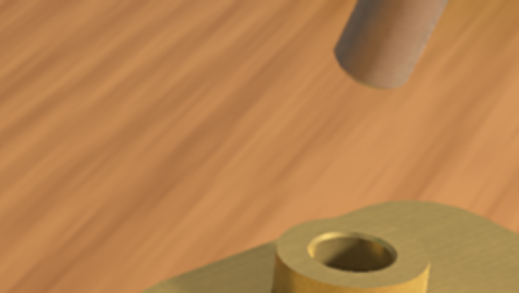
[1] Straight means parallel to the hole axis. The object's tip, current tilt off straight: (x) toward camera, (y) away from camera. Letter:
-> y
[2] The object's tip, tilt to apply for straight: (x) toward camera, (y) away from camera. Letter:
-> x
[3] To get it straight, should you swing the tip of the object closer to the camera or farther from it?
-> closer
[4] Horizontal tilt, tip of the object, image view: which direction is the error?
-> Left
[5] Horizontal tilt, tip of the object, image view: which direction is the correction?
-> Right
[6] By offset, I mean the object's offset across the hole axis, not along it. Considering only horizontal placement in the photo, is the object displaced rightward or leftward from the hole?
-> It's displaced leftward.
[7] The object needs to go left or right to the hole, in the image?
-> Right
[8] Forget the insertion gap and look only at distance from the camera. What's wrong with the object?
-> Too far from the camera.
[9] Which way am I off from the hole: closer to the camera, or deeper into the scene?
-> Deeper into the scene.
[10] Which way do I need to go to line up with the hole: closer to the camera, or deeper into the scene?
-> Closer to the camera.
